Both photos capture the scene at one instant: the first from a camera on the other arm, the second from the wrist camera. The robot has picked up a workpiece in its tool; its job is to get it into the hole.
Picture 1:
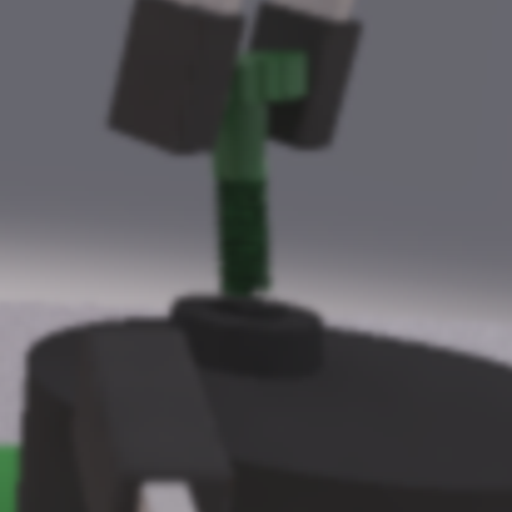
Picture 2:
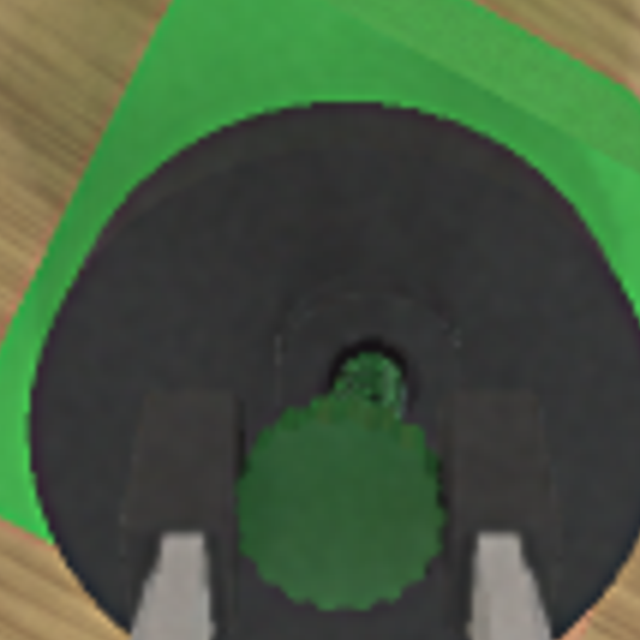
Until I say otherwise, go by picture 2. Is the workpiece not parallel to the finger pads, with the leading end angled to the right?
Yes

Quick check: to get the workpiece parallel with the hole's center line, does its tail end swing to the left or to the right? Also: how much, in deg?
Right, 6°

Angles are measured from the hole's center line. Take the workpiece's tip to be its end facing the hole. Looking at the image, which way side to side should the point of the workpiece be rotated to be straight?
Left

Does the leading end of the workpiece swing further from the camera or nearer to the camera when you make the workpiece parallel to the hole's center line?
Nearer
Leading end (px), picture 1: (245, 289)
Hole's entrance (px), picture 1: (247, 309)
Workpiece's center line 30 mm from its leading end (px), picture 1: (235, 82)
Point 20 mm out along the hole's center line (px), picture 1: (259, 171)
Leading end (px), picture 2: (371, 387)
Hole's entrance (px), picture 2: (369, 382)
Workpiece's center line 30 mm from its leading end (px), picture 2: (341, 501)
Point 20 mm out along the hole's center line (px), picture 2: (373, 465)
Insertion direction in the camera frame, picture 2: [0.00, -0.30, 0.95]
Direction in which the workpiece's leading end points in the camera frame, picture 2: [0.11, -0.22, 0.97]
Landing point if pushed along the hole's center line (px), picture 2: (370, 377)
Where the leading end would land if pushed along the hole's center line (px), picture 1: (243, 308)
